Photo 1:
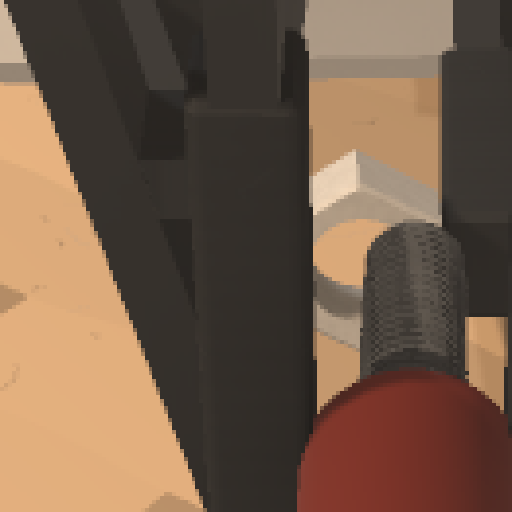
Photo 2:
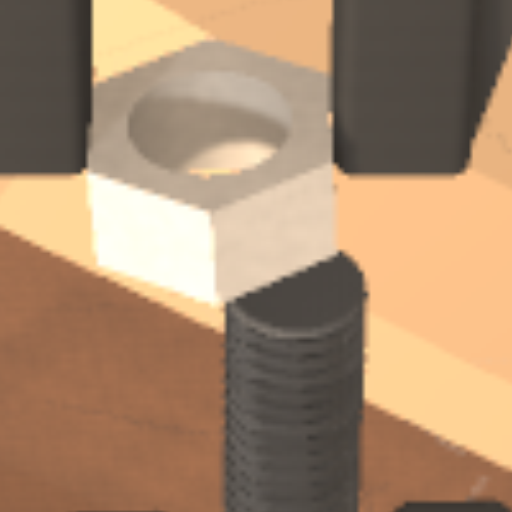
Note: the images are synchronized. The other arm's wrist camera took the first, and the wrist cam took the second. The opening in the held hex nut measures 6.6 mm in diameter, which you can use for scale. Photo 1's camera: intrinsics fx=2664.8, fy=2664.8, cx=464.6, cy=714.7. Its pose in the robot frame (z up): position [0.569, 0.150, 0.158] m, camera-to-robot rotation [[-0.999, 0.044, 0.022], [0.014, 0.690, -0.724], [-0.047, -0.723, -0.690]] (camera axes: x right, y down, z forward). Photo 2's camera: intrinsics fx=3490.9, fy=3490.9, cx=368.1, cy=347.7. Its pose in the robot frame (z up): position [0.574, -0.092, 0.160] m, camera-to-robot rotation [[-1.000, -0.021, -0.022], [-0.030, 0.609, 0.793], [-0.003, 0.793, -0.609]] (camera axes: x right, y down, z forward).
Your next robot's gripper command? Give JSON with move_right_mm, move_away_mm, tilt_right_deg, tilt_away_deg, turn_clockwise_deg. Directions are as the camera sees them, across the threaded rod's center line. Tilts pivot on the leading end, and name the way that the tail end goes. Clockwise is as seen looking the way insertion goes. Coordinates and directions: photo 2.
{"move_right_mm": 3.2, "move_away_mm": -1.4, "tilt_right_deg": 3, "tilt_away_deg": -2, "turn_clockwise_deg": 0}
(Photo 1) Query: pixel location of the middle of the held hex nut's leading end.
[361, 271]
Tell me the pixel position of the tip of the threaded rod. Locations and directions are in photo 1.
[415, 264]
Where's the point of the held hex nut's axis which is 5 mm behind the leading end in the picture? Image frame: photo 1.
[359, 237]
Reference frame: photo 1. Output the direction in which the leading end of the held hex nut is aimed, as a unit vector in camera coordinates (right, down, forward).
[0.06, 0.55, -0.83]
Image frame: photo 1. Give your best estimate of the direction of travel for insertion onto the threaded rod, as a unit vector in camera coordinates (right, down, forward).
[0.01, 0.58, -0.81]
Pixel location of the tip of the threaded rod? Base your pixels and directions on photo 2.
[295, 283]
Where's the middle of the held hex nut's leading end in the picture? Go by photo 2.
[217, 220]
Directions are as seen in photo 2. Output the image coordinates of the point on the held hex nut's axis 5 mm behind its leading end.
[210, 124]
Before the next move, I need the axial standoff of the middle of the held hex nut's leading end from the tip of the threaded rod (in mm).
2.2 mm
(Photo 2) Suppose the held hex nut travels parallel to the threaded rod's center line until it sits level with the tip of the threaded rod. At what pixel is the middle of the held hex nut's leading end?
[217, 259]
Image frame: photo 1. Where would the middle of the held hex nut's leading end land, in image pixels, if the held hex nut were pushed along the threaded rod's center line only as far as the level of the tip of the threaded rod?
[360, 288]
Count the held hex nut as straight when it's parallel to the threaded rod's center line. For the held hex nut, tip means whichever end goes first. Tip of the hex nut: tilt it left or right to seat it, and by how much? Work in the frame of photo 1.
Left by 3°
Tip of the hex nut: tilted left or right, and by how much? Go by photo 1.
Right by 3°
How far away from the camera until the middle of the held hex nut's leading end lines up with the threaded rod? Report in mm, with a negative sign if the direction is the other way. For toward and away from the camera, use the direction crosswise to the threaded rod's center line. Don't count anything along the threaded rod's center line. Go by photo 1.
-1.6
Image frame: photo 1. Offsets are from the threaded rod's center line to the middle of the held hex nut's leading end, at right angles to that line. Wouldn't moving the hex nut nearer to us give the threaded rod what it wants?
Yes
